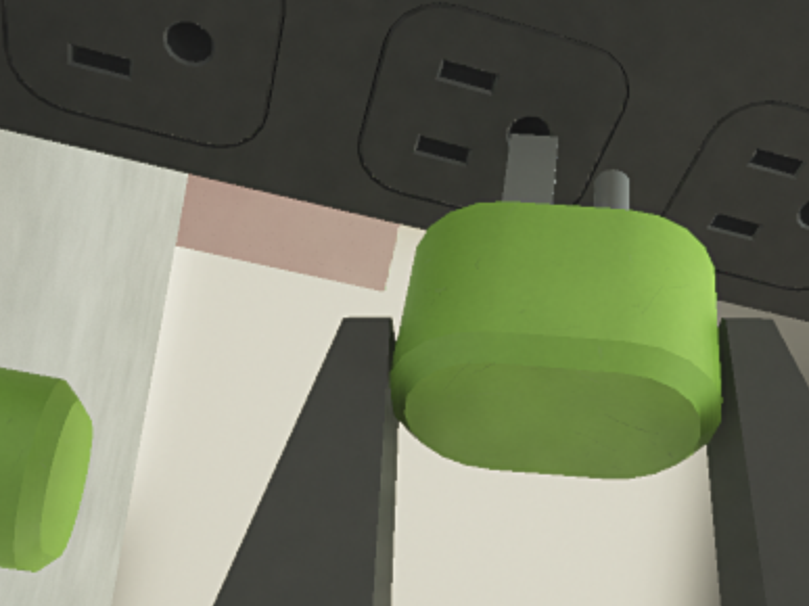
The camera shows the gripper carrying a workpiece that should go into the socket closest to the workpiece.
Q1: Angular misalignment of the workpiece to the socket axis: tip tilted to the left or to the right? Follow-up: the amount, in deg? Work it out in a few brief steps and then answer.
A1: Tip at (569, 178)
30 mm back along its center line: (557, 339)
If it were straight, that would be at (582, 336)
The difference has a component of 24.9 px to the left
At about 8.36 px/mm, that's 24.9 / 8.36 = 3.0 mm
Its tail end leans asin(3.0 / 30) = 6° that way, so its tip points to the right
=> right, 6°
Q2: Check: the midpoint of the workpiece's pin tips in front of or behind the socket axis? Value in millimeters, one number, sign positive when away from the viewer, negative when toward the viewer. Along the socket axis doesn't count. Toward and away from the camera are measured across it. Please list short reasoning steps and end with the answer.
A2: Tip at (569, 178), socket at (490, 125)
Gap along the axis ≈ 7.5 mm
Pushed straight in, it lands at (567, 145)
Its miss has a component of 24.2 px away from the viewer
Scale that way ≈ 5.87 px/mm
Offset = 24.2 / 5.87 = 4.1 mm
=> 4.1
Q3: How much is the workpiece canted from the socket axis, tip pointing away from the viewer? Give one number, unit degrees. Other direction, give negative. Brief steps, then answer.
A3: Tip at (569, 178)
30 mm back along its center line: (557, 339)
If it were straight, that would be at (582, 336)
The difference has a component of 2.9 px away from the viewer
At about 5.68 px/mm, that's 2.9 / 5.68 = 0.5 mm
Its tail end leans asin(0.5 / 30) = 1° that way, so its tip points toward the viewer
=> -1
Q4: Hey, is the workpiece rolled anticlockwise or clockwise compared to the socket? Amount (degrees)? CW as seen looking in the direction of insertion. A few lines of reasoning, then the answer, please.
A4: Across its tip, its midline runs from (511, 174) to (628, 182)
Matched to the socket, that would run from (514, 160) to (624, 195)
So it's rolled about 17° anticlockwise
=> anticlockwise, 17°
